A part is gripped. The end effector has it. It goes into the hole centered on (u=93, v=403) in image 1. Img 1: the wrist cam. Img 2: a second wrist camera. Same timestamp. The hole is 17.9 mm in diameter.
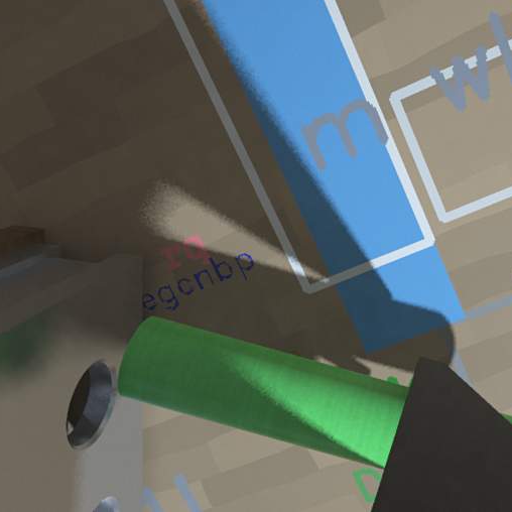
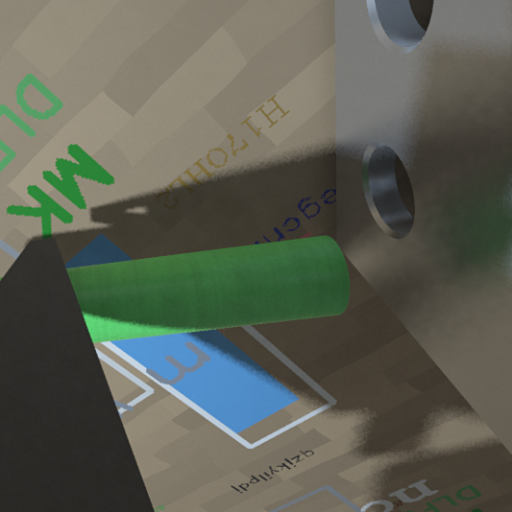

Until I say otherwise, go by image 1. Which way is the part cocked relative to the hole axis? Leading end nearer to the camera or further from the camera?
Nearer
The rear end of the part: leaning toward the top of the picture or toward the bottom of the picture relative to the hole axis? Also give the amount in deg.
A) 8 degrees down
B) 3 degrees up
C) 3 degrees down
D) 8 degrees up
A
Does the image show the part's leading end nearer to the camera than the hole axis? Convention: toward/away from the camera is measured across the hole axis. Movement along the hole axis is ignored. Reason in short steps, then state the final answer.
Image 1: leading end at (140, 355), hole at (93, 403)
Image 2: leading end at (329, 275), hole at (386, 191)
Let g be the gap along the axis, d the offset away from image 1's camera, and s the offset downward in image 1
s ≈ -11.0 mm
In image 1 it looks 5.9 mm out along the axis: 0.89 g + 0.45 d + 0.02 s = 5.9
In image 2 it looks 14.4 mm across the axis (down is positive): -0.92 d - 0.39 s = 14.4
Solving: g = 12.4 mm, d = -11.0 mm
Answer: Yes
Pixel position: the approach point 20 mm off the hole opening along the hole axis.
(181, 415)
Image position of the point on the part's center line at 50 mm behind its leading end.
(371, 420)
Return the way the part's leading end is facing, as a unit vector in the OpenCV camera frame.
[-0.96, -0.27, 0.00]
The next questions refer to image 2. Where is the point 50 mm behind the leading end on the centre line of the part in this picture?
(94, 303)
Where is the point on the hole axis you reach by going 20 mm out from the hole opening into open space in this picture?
(281, 217)
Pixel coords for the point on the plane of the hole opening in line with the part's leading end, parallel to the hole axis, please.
(391, 260)
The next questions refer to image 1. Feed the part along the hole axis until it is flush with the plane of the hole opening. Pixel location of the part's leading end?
(82, 348)
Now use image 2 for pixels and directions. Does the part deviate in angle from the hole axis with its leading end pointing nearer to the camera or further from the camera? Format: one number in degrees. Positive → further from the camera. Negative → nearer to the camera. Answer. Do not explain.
6
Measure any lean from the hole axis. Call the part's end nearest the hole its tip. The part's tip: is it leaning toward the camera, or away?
away
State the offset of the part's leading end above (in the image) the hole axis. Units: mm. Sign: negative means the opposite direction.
-14.0
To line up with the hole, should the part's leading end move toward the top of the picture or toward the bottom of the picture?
Up
